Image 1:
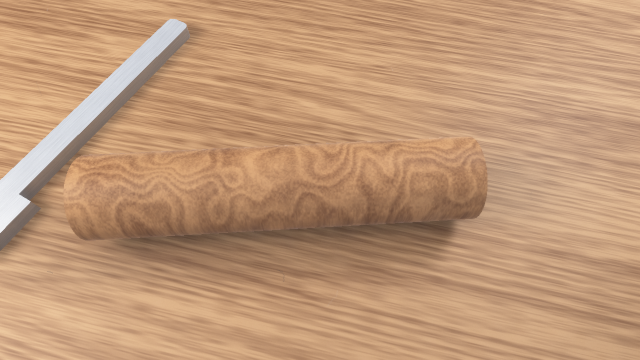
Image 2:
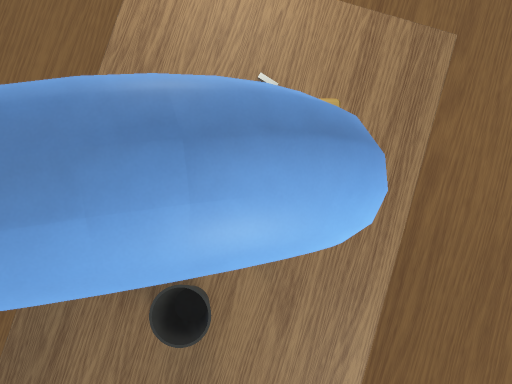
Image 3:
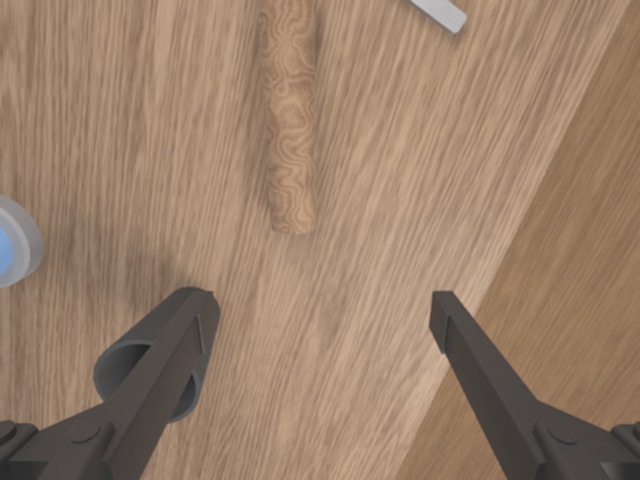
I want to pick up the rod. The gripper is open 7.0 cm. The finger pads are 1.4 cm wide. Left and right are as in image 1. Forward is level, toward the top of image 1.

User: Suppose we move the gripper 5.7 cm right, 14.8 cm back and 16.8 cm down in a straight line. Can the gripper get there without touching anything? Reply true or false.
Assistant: true
